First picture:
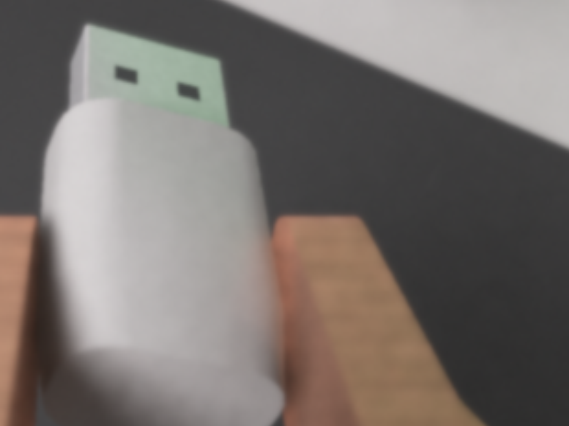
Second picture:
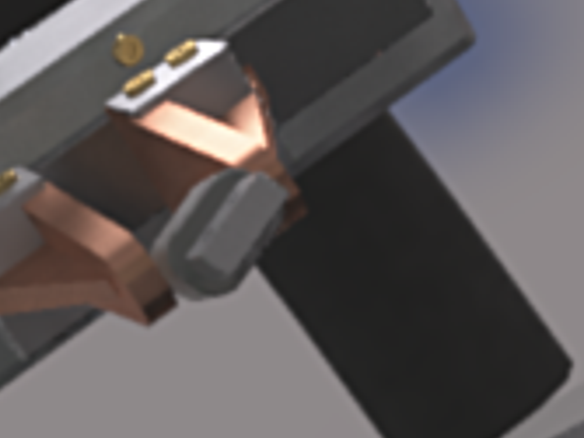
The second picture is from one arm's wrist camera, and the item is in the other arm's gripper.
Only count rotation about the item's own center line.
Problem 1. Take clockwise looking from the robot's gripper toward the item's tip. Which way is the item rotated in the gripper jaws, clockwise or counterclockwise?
Clockwise

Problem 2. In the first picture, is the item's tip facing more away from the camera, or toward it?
Away

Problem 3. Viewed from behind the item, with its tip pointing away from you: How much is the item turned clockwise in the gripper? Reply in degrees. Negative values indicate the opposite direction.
18
